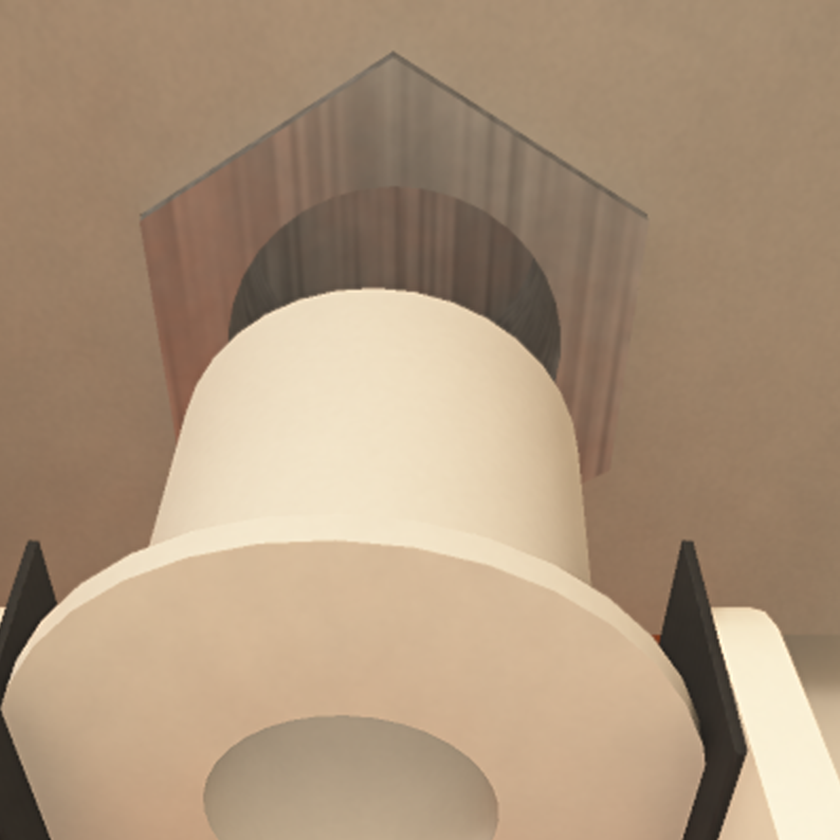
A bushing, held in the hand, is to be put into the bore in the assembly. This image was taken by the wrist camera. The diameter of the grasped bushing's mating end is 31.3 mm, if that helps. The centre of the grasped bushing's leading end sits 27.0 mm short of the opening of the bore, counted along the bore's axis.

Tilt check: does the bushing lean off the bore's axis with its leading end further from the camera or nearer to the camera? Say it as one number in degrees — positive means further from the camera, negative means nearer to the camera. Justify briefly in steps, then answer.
If it were straight, the bushing would be seen about 35° from end-on
It's seen about 36° from end-on
Its rear end leans 36 - 35 = 1° further from the camera, so its leading end points nearer to the camera
=> -1

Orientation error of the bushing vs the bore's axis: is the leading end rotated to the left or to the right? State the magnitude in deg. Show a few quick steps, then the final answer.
Leading end at (379, 476)
30 mm back along its center line: (355, 765)
If it were straight, that would be at (373, 759)
The difference has a component of 18.2 px to the left
At about 15.93 px/mm, that's 18.2 / 15.93 = 1.1 mm
Its rear end leans asin(1.1 / 30) = 2° that way, so its leading end points to the right
=> 2 degrees right

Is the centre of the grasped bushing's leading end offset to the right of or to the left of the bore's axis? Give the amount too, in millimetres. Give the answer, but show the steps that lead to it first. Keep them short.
Leading end at (379, 476), bore at (394, 356)
Gap along the axis ≈ 27.0 mm
Pushed straight in, it lands at (383, 308)
Its miss has a component of 12.4 px to the left
Scale that way ≈ 10.38 px/mm
Offset = 12.4 / 10.38 = 1.2 mm
=> 1.2 mm left

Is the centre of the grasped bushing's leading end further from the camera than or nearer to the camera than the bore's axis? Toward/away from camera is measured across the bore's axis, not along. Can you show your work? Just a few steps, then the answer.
Leading end at (379, 476), bore at (394, 356)
Gap along the axis ≈ 27.0 mm
Pushed straight in, it lands at (383, 308)
Its miss has a component of 48.3 px nearer to the camera
Scale that way ≈ 9.7 px/mm
Offset = 48.3 / 9.7 = 5.0 mm
=> Nearer

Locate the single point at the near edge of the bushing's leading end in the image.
(380, 289)

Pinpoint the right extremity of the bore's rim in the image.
(559, 360)

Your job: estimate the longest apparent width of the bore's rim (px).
332

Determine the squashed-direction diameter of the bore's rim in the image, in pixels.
305

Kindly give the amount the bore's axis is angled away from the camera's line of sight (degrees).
30

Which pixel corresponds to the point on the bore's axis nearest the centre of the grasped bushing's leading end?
(393, 527)
